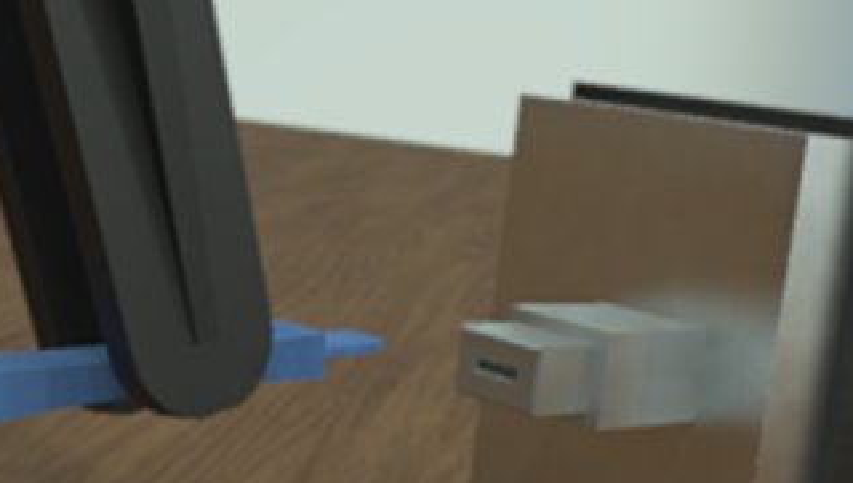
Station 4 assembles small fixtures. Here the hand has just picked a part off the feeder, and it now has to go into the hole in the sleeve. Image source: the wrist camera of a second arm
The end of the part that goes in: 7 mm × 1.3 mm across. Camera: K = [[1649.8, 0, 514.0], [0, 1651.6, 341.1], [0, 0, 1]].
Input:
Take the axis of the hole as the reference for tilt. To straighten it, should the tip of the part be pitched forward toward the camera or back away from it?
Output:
The tip should be pitched back away from the camera.
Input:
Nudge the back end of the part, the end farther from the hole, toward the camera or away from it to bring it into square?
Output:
Toward the camera
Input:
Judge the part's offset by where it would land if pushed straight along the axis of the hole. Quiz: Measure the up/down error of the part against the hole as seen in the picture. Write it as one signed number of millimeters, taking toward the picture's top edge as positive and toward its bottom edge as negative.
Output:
+4.4 mm
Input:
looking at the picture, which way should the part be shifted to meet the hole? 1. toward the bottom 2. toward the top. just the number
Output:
1
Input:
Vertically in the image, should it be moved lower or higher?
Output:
Lower
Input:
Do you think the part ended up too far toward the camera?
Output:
No
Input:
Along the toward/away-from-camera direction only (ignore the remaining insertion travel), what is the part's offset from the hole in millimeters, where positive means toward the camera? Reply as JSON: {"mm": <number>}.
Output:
{"mm": -4.3}
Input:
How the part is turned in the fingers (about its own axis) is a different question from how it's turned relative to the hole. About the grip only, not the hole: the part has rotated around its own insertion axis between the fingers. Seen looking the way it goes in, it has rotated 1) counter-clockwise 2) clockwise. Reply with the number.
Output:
2
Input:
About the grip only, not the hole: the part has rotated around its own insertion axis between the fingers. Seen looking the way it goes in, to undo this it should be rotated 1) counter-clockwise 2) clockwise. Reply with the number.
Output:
1
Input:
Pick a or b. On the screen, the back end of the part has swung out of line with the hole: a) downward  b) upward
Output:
a
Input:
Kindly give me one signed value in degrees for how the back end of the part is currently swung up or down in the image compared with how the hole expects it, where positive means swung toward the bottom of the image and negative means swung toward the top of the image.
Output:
+4°
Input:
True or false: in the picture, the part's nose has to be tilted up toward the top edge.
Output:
False
